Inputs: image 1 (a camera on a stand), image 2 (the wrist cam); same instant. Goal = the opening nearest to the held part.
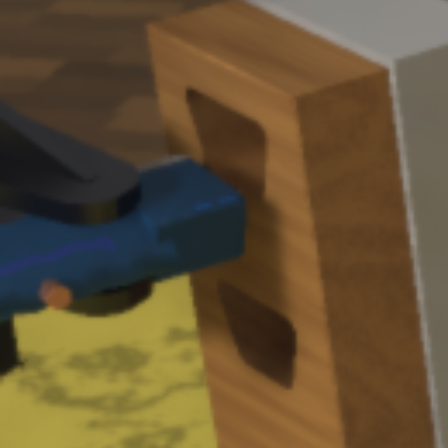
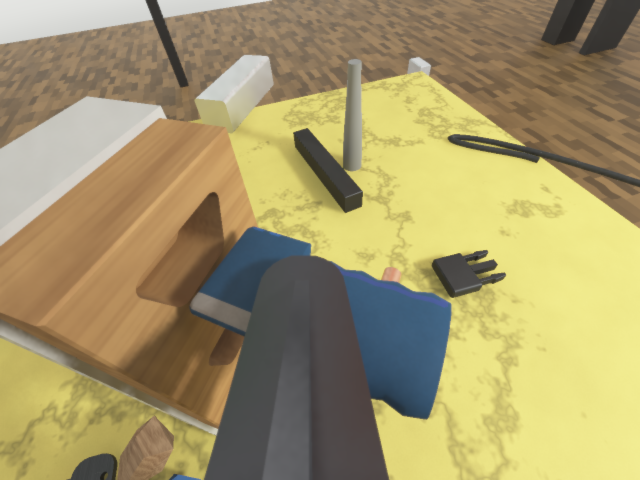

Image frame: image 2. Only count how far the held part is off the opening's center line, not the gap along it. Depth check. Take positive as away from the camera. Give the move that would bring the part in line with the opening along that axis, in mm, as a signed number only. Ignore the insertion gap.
-11

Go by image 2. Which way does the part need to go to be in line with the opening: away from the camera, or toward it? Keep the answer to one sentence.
It needs to go toward the camera.

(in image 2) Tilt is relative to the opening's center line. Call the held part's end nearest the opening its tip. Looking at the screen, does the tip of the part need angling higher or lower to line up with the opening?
Lower

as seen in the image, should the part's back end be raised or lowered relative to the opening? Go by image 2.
it should be raised.

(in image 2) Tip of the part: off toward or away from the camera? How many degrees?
Away, 1.8°

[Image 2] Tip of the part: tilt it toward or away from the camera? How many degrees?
Toward, 1.8°

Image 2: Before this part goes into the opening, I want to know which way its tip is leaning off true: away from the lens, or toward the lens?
Away from the lens

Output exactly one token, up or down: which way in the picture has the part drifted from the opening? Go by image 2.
down

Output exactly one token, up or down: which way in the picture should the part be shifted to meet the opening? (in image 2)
up
